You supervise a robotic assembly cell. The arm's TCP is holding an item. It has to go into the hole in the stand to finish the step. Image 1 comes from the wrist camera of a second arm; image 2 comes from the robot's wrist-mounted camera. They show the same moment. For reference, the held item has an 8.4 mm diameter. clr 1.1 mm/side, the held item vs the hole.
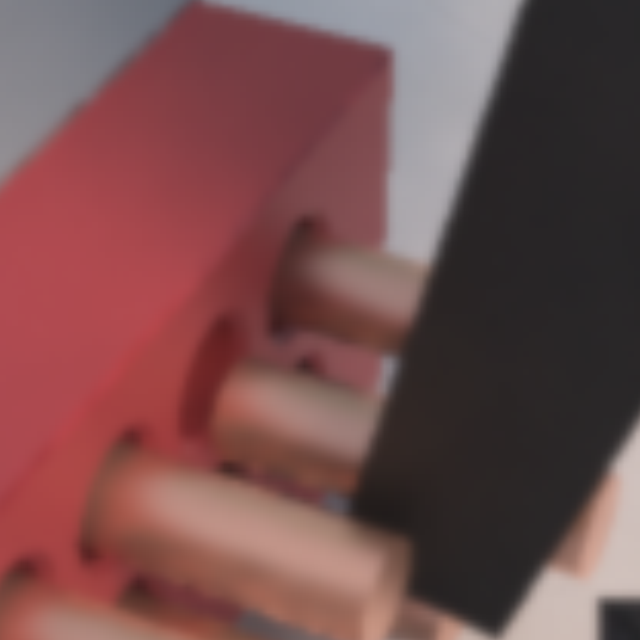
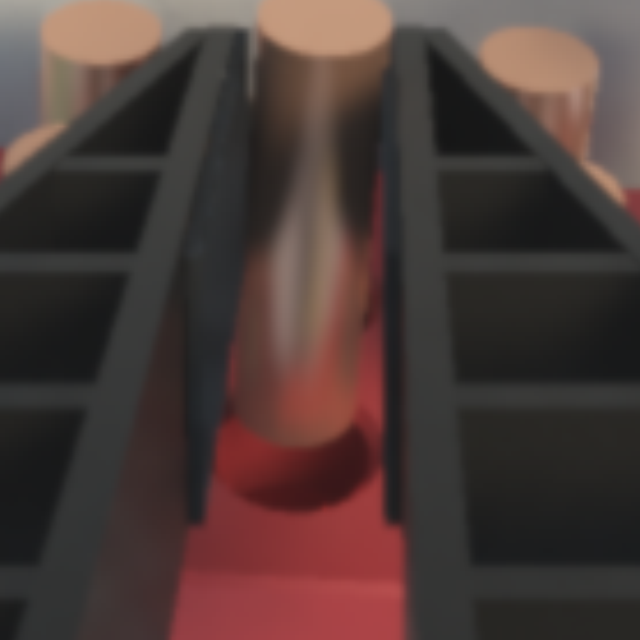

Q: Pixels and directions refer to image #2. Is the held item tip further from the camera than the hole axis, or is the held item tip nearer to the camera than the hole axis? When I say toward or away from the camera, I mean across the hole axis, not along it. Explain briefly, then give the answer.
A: Image #2: tip at (294, 401), hole at (294, 443)
Image #1: tip at (235, 406), hole at (214, 381)
Let g be the gap along the axis, d the offset away from image #2's camera, and s the offset to the right in image #2
s ≈ -0.2 mm
In image #2 it looks 2.7 mm out along the axis: 0.73 g + 0.69 d = 2.7
In image #1 it looks 1.4 mm across the axis (down is positive): 0.74 d + 0.67 s = 1.4
Solving: g = 1.7 mm, d = 2.1 mm
=> further
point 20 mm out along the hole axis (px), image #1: (447, 457)
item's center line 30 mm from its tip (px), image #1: (593, 524)
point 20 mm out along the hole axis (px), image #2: (313, 201)
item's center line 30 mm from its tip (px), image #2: (324, 25)
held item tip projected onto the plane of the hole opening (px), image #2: (293, 421)
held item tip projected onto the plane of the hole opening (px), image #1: (215, 399)
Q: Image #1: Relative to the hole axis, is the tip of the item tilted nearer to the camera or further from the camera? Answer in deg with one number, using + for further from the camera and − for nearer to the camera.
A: 0
